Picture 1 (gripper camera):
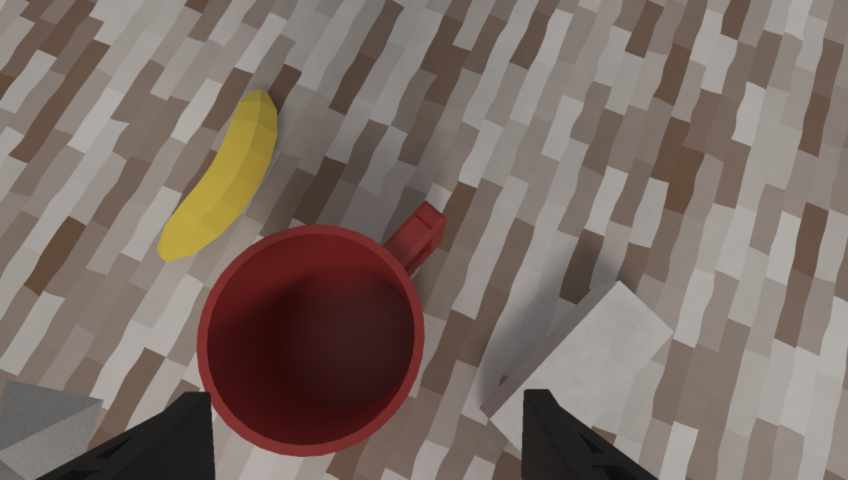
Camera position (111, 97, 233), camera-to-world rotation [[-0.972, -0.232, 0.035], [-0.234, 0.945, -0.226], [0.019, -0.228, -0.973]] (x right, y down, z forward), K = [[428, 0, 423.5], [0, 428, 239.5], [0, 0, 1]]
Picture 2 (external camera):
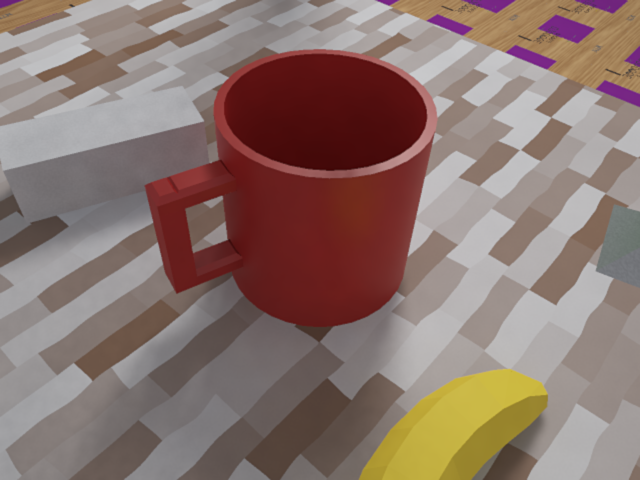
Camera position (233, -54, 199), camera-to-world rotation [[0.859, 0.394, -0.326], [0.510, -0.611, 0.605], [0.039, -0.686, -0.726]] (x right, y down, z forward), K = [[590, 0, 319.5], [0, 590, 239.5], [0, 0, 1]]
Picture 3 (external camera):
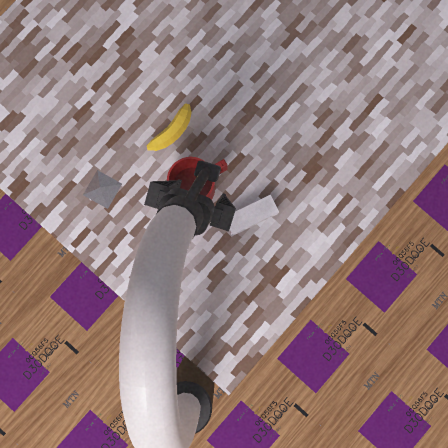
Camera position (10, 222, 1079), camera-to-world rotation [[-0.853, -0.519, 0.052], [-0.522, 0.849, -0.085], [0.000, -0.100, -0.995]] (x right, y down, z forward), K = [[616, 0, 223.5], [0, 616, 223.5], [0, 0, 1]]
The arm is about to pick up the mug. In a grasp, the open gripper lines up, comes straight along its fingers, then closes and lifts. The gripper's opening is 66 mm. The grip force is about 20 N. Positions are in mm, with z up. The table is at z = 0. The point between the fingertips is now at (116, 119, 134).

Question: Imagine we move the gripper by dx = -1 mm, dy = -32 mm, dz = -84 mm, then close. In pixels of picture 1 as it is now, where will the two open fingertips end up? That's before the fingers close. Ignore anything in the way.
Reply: (333, 314) and (489, 313)

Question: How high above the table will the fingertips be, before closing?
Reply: 49 mm

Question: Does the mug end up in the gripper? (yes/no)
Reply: yes

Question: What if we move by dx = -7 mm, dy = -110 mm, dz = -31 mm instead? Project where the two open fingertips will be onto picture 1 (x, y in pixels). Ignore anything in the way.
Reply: (386, 85) and (577, 86)

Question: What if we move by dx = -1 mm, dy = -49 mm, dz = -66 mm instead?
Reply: (337, 267) and (505, 267)

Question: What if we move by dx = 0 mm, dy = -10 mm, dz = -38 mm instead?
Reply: (282, 375) and (497, 374)

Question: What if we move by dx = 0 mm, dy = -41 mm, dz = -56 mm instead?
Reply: (324, 283) and (505, 283)

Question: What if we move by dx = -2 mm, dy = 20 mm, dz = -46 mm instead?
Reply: (265, 473) and (479, 471)

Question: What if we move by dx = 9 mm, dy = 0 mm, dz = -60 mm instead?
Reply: (268, 392) and (455, 391)

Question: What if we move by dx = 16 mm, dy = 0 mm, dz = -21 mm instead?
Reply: (190, 403) and (442, 401)
